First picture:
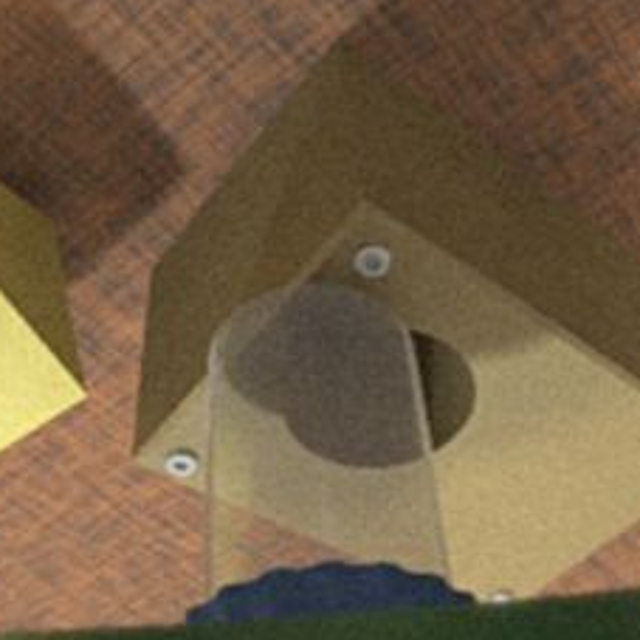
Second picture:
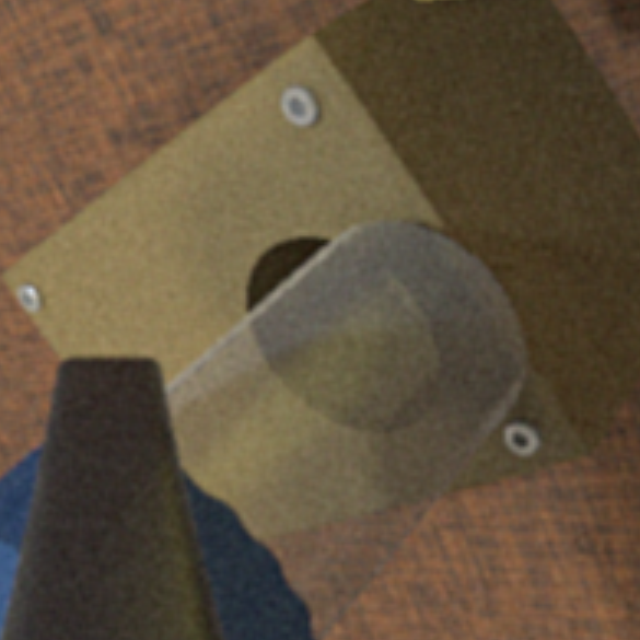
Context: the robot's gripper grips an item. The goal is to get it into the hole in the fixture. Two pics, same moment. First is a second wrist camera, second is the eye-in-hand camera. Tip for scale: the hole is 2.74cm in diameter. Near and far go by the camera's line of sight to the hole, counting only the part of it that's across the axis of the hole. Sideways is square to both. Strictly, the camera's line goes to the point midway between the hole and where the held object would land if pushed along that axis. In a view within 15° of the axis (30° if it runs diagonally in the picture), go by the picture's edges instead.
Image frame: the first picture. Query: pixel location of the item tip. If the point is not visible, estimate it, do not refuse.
(311, 359)

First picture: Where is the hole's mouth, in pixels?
(379, 402)

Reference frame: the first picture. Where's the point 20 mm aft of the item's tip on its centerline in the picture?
(319, 473)

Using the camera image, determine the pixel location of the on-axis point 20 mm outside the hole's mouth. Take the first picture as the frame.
(394, 514)

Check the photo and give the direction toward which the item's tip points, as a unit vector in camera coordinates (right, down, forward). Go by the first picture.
[-0.03, -0.73, 0.69]

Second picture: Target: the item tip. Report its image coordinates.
(420, 325)

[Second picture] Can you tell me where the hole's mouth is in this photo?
(339, 338)

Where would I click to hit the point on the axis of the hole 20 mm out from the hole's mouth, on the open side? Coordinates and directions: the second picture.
(241, 433)

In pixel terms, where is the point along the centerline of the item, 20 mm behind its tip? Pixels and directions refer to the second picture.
(323, 427)

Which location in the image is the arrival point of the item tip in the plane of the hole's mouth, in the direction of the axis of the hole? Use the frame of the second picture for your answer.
(426, 319)

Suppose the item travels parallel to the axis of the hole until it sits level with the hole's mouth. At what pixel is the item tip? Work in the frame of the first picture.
(310, 352)

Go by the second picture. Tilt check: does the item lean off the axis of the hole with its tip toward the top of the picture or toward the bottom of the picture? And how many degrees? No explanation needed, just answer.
0 deg

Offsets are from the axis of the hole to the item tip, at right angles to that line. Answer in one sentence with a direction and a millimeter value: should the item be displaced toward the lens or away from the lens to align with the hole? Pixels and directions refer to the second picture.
It should be displaced 13 mm away from the lens.

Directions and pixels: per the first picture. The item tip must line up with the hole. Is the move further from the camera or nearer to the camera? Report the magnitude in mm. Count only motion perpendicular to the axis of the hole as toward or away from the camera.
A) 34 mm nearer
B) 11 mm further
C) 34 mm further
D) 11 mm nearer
B

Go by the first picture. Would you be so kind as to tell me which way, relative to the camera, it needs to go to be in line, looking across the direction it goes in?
Away from the camera
